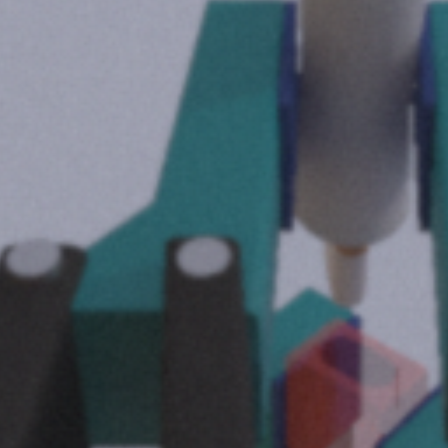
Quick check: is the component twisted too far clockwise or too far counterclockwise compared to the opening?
clockwise
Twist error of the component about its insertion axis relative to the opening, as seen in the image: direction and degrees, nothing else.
clockwise 40°
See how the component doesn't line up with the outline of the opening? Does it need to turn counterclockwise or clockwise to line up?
counterclockwise
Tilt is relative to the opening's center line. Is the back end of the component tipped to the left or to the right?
right
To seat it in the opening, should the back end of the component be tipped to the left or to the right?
left
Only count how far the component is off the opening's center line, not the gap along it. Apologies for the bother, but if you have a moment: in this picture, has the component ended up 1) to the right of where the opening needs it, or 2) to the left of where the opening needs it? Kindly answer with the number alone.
2
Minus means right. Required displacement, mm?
-1.8 mm
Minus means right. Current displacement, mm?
1.8 mm
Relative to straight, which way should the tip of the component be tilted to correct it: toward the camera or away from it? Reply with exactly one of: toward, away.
toward
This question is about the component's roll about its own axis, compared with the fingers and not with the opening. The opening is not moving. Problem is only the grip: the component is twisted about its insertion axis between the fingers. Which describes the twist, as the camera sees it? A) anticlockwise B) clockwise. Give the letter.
A
